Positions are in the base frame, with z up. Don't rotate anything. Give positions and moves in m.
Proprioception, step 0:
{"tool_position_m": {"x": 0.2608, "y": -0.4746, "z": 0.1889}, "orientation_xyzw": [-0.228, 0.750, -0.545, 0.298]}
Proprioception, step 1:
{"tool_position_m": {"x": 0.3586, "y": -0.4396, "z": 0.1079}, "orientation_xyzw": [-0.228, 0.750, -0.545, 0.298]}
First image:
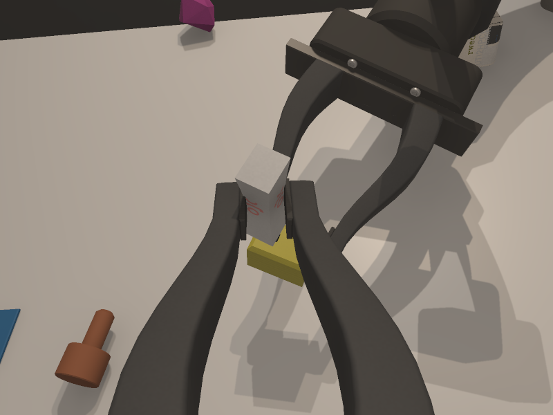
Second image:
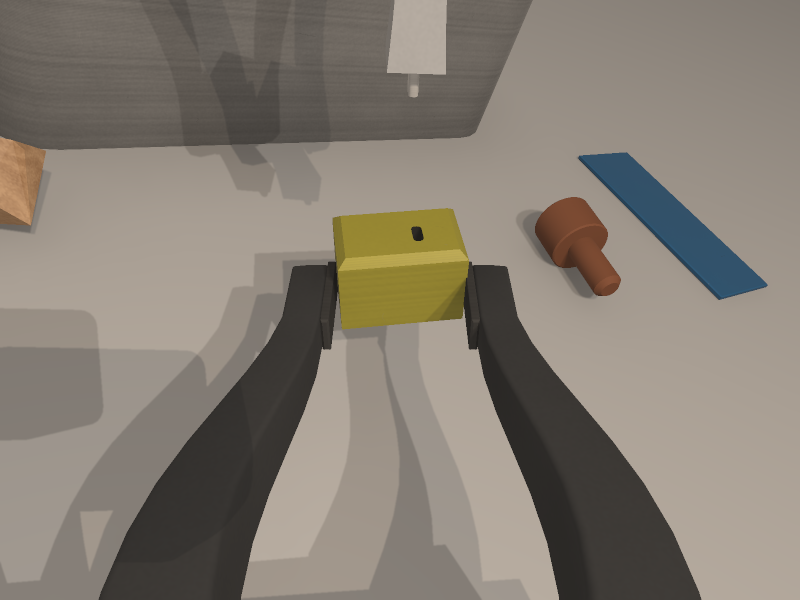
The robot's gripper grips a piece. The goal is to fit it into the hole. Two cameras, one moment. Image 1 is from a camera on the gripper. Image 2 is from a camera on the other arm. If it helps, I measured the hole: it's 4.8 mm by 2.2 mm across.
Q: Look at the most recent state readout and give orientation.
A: [-0.228, 0.750, -0.545, 0.298]
